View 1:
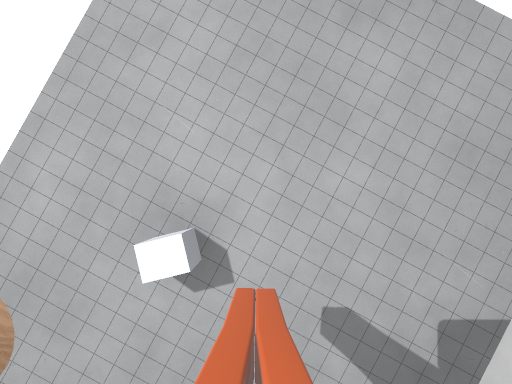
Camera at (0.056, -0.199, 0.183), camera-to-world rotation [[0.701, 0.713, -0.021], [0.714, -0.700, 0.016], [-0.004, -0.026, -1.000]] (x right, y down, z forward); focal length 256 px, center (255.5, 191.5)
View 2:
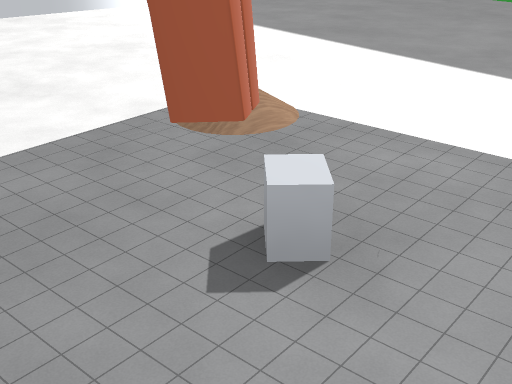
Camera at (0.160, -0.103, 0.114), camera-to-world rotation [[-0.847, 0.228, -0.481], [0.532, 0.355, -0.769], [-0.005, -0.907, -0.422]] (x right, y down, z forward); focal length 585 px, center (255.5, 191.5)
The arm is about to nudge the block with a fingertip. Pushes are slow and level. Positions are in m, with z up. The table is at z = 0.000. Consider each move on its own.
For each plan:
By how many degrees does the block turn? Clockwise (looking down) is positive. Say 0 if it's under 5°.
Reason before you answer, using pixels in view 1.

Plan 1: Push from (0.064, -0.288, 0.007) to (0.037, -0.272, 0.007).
Center of mass: (170, 253)
Path: (172, 299) to (161, 253)
Looking along the push, its line passes 0.010 m left of the center of mass.
Pushing on the left turns it clockwise.
Answer: 32

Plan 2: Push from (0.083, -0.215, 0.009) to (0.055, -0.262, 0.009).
Center of mass: (170, 253)
Path: (267, 244) to (189, 263)
Looking along the push, its line passes 0.011 m left of the center of mass.
Pushing on the left turns it clockwise.
Answer: 27

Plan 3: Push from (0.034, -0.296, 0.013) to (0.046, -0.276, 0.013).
Center of mass: (170, 253)
Path: (129, 278) to (163, 270)
Looking along the push, its line passes 0.010 m right of the center of mass.
Pushing on the right turns it counterclockwise.
Answer: -28
